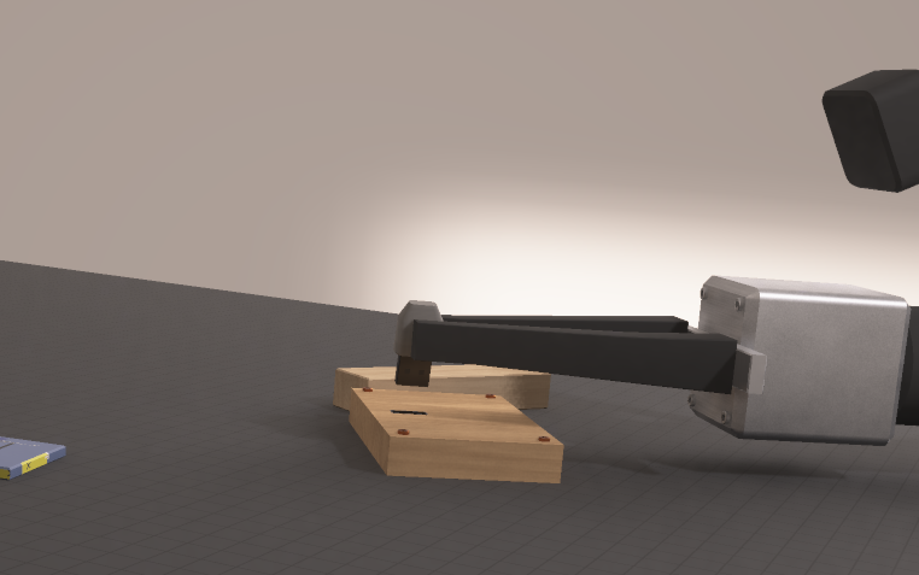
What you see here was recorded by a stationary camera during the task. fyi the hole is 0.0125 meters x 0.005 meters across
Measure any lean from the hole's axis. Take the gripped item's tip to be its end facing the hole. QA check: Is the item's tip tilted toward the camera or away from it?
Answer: The tip is tilted 10.7° away from the camera.
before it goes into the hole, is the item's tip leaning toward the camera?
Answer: no
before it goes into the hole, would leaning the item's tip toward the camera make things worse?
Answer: no
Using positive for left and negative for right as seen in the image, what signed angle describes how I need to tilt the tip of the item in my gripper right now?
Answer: -3.1°
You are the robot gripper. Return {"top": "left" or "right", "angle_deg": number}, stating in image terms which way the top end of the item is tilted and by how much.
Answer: {"top": "right", "angle_deg": 3.1}
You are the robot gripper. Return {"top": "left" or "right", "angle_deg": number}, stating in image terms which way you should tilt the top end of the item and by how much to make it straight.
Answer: {"top": "left", "angle_deg": 3.1}
